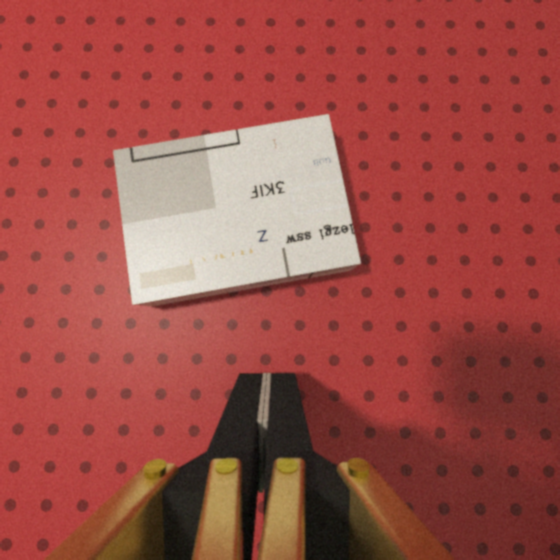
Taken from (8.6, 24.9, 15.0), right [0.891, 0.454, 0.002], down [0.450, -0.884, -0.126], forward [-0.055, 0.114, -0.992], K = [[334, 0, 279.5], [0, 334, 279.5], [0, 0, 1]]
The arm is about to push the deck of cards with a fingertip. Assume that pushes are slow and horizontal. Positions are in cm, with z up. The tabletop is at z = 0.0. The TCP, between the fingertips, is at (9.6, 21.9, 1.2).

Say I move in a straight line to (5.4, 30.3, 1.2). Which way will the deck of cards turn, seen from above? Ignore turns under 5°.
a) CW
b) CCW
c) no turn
b

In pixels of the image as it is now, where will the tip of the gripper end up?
(271, 177)

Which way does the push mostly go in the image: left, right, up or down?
up

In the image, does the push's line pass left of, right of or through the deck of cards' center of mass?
Right of it

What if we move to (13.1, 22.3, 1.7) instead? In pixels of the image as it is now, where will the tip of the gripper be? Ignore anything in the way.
(354, 437)

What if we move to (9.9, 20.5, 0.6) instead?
(260, 431)

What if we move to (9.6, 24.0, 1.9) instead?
(291, 354)

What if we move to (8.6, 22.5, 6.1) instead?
(236, 404)
